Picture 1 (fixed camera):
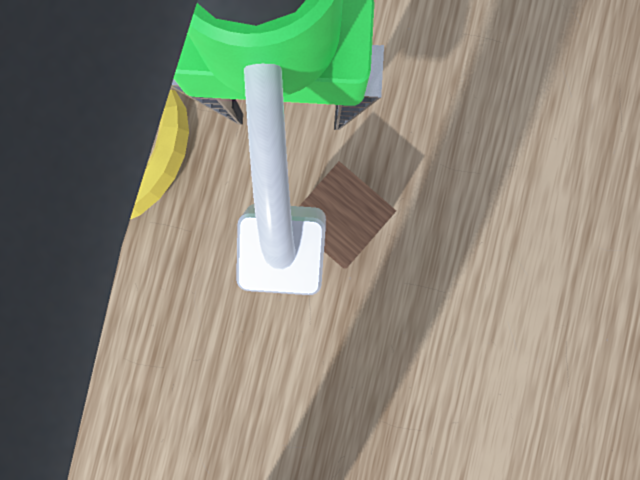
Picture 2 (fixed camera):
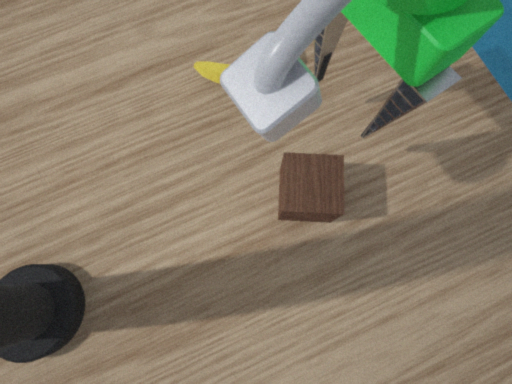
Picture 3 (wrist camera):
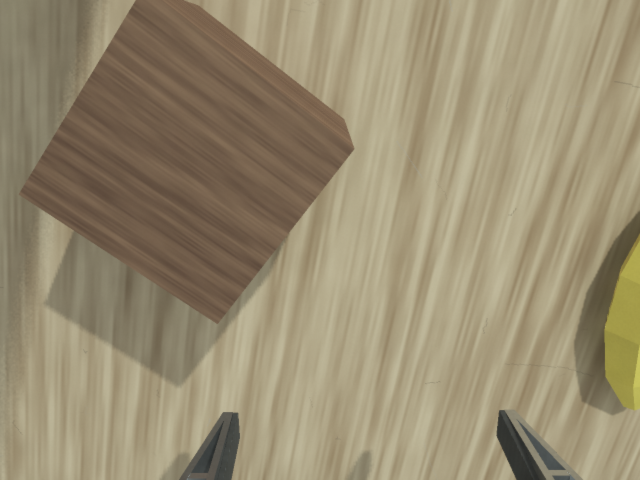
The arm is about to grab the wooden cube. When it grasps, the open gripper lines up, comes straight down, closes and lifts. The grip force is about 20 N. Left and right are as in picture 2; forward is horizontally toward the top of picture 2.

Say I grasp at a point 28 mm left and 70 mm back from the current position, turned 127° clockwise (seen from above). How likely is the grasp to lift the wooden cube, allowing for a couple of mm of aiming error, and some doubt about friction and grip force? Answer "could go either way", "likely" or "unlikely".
unlikely
